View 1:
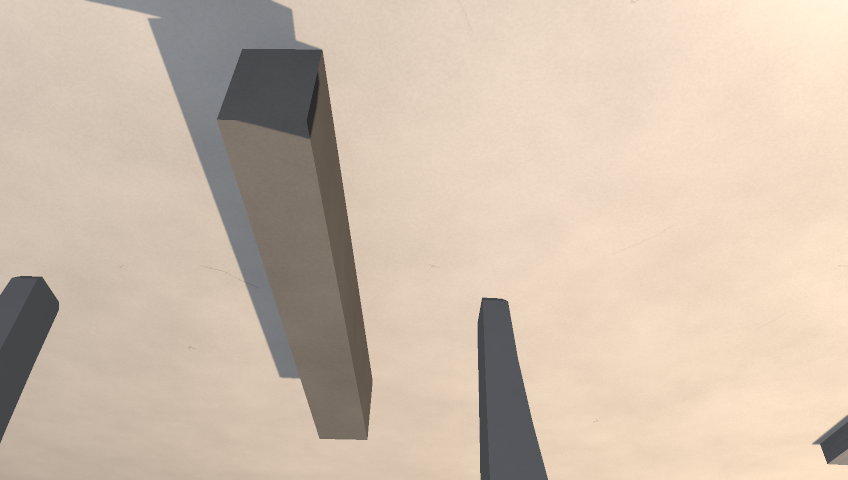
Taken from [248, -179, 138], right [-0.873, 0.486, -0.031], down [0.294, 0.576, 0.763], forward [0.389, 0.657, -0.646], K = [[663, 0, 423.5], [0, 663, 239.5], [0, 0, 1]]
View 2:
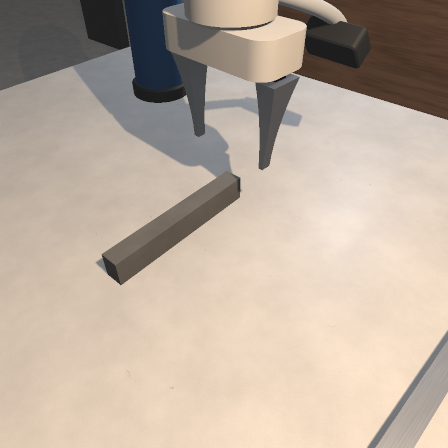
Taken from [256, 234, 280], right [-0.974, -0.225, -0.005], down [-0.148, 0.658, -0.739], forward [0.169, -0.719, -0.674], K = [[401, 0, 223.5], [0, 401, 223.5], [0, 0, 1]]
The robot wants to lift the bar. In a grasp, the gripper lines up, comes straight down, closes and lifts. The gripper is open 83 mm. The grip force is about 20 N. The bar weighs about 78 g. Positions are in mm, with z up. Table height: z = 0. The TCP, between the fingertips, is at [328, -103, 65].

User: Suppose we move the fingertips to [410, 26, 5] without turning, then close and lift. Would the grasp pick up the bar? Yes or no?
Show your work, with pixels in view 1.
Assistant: Open fingertips: [238, 386] and [432, 395]
Their height above the table: 5 mm
Way in: clear.
The fingers overlap it by 21 mm from their tips.
Width at the pads: 19 mm
Once gripped, the pads press on it head-on.
Weight: about 78 g
Center of mass: [320, 293], 82 mm horizontally from the middle of where it's gripped
The pads can hold that.
Answer: Yes

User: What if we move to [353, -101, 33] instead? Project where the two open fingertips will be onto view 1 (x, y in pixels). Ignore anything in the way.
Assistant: [42, 212] and [388, 228]

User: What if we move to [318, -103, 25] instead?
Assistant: [150, 134] and [516, 152]

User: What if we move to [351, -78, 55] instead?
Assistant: [93, 334] and [437, 350]

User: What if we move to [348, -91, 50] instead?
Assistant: [65, 287] and [424, 303]

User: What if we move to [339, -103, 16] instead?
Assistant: [101, 140] and [437, 156]
